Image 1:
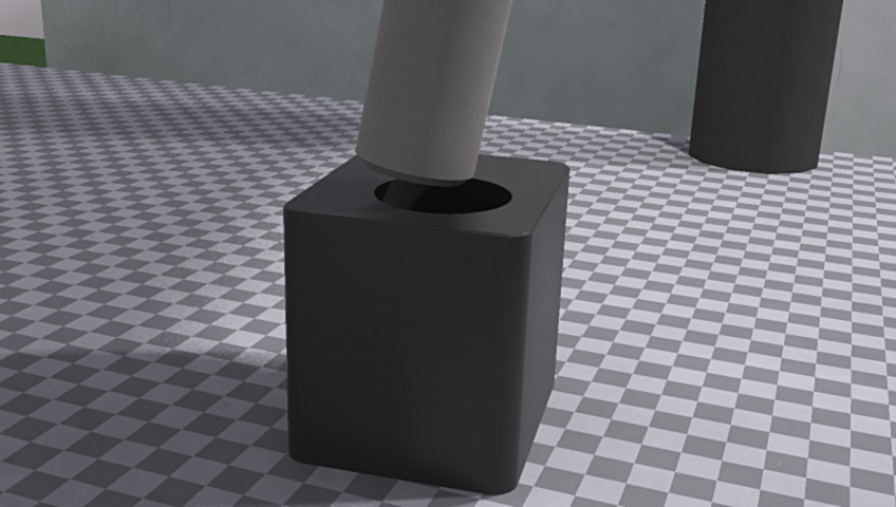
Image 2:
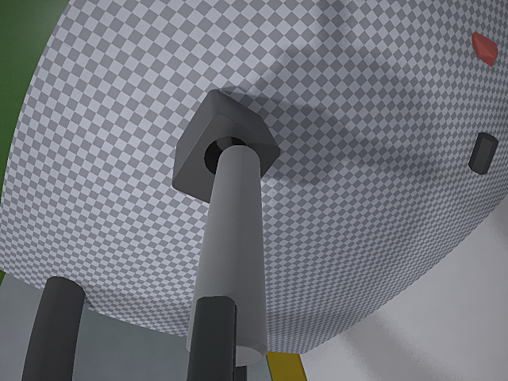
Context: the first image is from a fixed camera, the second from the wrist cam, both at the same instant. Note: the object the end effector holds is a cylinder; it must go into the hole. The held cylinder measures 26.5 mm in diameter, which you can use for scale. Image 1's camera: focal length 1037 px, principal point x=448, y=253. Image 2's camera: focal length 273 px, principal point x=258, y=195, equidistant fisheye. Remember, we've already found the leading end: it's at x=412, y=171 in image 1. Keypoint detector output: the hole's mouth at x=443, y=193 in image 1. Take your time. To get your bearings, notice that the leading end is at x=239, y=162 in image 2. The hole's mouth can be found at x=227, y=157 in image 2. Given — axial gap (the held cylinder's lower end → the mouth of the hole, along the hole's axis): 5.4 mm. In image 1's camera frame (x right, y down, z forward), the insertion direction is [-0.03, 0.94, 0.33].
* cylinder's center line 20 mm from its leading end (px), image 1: x=431, y=81
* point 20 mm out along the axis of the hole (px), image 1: x=446, y=104
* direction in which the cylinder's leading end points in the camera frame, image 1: [-0.20, 0.94, 0.28]
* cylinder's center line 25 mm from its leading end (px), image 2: x=237, y=183
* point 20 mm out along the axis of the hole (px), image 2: x=231, y=174
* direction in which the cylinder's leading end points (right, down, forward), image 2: [-0.02, -0.59, 0.80]
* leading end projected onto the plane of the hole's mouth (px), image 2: x=238, y=158
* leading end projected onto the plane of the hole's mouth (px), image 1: x=412, y=194
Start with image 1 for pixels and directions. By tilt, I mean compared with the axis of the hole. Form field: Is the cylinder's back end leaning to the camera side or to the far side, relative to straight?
The back end leans 3° to the far side.
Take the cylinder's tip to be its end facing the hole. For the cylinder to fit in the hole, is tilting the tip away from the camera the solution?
Yes
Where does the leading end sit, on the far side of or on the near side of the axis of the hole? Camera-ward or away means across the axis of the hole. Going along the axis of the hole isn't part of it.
near side
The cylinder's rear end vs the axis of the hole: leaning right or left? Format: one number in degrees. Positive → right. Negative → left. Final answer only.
10
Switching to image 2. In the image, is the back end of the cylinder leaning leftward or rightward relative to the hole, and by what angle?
Leftward, 10°
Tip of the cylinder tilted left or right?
Right
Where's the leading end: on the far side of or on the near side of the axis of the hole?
far side
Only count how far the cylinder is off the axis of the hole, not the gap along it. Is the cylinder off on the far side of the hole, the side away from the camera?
Yes
